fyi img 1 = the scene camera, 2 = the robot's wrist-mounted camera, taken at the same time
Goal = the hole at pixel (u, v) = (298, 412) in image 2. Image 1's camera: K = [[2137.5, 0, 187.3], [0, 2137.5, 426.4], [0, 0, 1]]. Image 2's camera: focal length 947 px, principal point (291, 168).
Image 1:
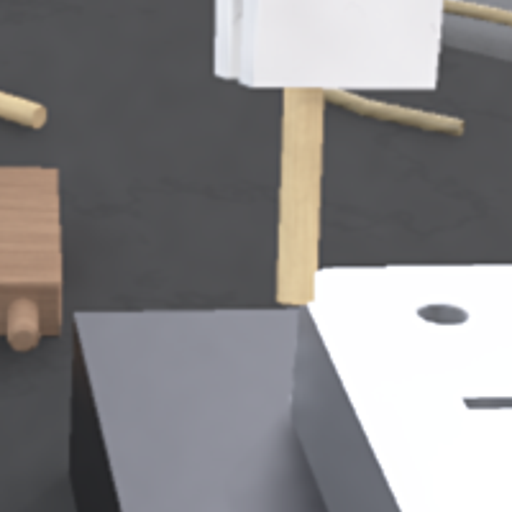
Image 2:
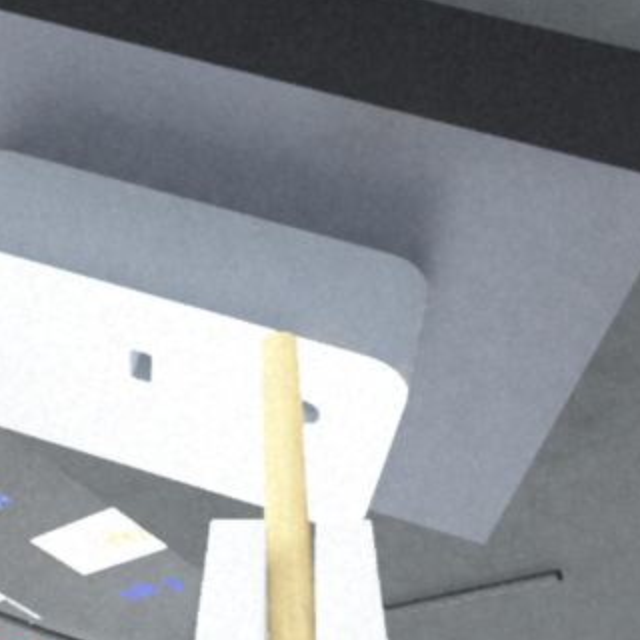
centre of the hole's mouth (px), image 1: (442, 313)
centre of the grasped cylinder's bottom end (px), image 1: (296, 301)
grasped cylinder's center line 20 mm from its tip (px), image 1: (303, 108)
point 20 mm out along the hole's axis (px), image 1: (465, 140)
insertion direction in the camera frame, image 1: [-0.06, 0.87, 0.49]
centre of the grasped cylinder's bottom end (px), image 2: (279, 342)
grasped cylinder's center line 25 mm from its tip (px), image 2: (290, 583)
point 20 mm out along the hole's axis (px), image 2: (251, 570)
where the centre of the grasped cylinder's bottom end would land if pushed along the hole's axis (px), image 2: (287, 318)
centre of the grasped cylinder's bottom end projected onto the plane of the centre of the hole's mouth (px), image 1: (293, 330)
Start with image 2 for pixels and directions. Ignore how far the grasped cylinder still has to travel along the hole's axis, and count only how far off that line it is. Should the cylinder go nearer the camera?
No
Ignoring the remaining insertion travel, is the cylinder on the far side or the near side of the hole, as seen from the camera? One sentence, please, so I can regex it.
It is on the near side.
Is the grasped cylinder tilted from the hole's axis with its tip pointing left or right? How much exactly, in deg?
left, 17.6°
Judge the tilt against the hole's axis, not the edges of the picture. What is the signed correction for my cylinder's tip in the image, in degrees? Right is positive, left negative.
17.6°
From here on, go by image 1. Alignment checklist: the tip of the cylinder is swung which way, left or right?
right
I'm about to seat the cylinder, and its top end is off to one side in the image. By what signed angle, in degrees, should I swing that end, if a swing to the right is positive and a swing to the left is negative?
3.7°
